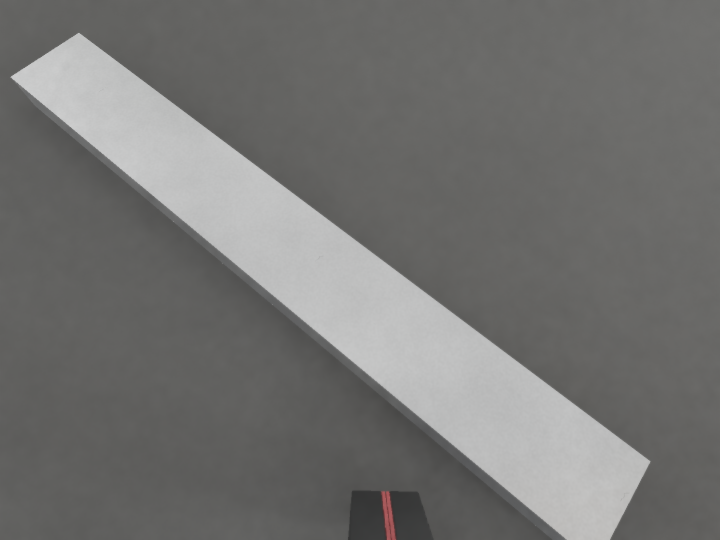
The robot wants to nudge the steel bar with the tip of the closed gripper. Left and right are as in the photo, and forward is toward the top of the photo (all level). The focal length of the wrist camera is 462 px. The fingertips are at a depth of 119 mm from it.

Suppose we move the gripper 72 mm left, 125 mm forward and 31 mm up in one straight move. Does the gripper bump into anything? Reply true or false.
false

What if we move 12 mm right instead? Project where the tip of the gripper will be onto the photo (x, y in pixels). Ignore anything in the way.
(431, 518)
